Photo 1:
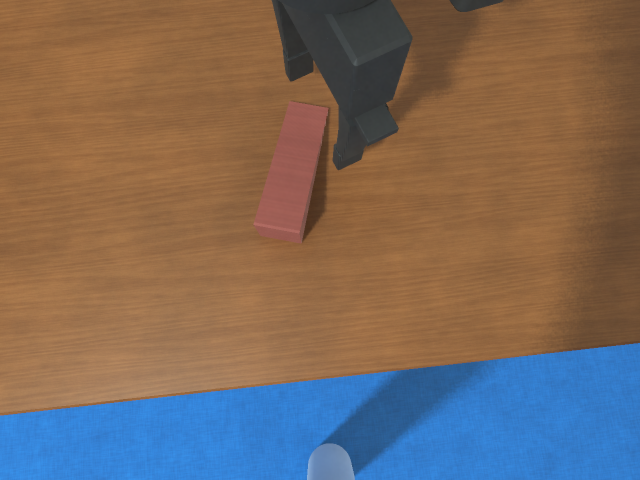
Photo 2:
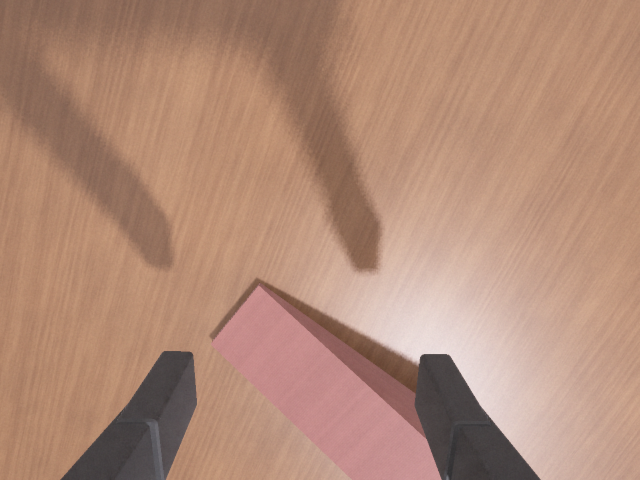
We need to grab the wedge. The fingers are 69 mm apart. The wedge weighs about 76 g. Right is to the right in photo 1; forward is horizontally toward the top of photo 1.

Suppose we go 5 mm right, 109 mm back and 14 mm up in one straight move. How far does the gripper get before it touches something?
All the way
